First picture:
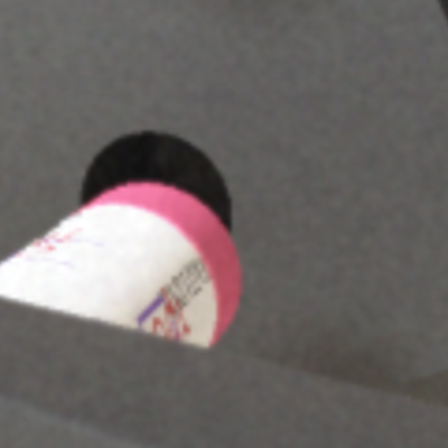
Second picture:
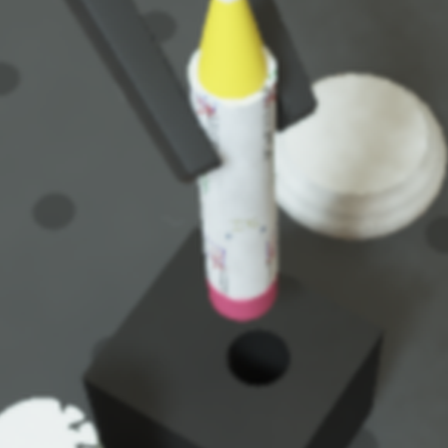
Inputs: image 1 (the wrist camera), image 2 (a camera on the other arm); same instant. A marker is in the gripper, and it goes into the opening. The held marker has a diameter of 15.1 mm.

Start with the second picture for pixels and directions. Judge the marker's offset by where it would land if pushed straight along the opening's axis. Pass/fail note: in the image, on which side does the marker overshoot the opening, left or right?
Left

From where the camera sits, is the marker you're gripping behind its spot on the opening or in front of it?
Behind
